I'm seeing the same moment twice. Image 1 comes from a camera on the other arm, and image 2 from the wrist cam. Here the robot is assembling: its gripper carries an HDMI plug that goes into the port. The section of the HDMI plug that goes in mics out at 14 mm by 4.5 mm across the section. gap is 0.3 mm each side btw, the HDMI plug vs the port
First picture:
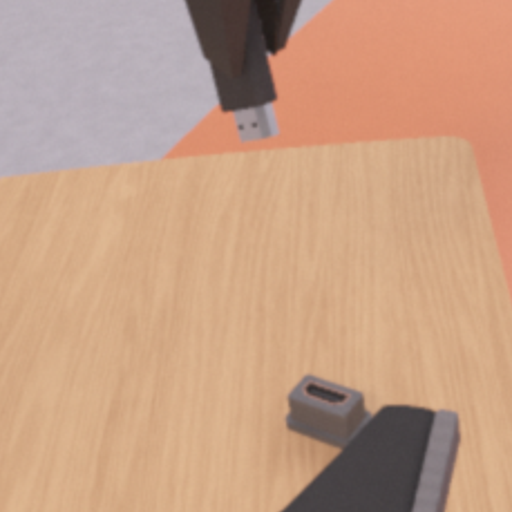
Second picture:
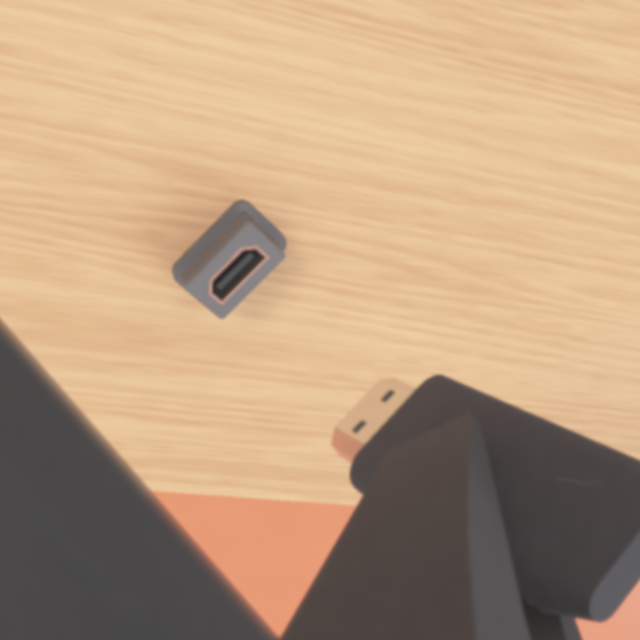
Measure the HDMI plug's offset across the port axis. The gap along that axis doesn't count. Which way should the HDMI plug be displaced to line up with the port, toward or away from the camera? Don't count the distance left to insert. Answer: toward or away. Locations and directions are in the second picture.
away
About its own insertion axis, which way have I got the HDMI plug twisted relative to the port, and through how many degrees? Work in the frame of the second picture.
Clockwise, through 11 degrees.
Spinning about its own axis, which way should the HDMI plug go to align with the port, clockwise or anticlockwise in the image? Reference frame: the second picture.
It should go anticlockwise.
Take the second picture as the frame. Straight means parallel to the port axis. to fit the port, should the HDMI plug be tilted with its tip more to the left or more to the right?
right
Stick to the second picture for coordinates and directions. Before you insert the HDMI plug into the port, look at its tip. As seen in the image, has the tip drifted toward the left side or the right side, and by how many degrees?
The left side, 22 degrees
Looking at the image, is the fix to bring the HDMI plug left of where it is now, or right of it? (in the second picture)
The fix is to bring it left.
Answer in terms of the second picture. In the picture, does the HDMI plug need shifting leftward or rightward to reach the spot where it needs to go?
It needs shifting leftward.
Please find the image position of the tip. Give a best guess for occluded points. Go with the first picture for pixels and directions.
[257, 139]
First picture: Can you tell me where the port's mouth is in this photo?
[324, 394]
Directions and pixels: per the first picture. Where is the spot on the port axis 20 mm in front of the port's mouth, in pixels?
[317, 344]
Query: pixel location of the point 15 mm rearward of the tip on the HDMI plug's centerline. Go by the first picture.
[244, 85]
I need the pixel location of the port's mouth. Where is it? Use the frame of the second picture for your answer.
[235, 272]
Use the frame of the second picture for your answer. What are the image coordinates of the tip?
[363, 411]
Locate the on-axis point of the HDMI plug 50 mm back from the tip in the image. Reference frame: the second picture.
[636, 557]
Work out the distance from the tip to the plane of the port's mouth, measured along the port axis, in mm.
86.9 mm
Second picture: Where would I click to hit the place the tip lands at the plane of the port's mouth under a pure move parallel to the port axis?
[268, 238]
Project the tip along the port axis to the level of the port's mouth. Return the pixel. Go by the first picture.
[295, 384]
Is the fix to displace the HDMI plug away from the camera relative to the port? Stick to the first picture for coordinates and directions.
No
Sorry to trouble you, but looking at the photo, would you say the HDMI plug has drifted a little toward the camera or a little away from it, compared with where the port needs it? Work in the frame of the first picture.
away
